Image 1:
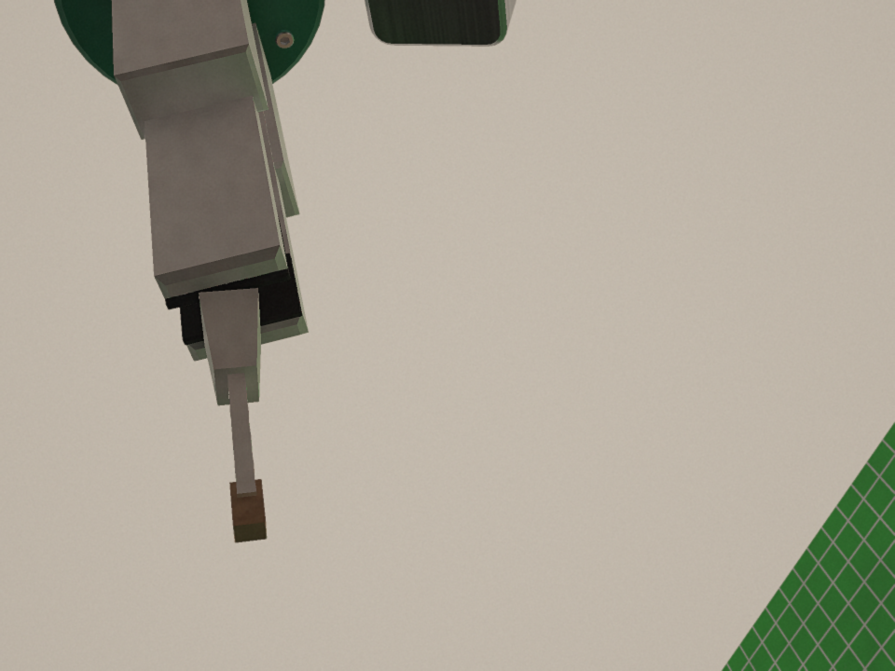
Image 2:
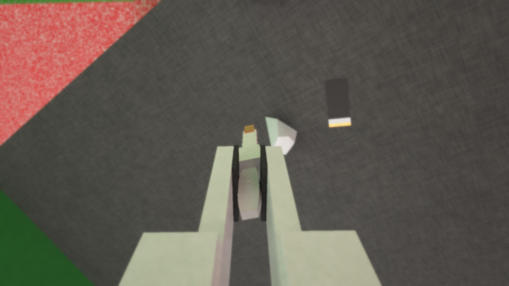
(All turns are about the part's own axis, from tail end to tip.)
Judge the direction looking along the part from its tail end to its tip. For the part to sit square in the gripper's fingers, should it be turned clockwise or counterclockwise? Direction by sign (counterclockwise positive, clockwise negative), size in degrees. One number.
-12

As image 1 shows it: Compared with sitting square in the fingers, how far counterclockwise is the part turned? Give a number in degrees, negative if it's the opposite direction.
-12

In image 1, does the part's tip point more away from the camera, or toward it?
Toward

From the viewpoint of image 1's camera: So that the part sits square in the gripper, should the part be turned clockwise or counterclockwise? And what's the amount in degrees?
Counterclockwise, 12°

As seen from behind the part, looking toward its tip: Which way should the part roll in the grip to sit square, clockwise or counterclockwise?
Clockwise
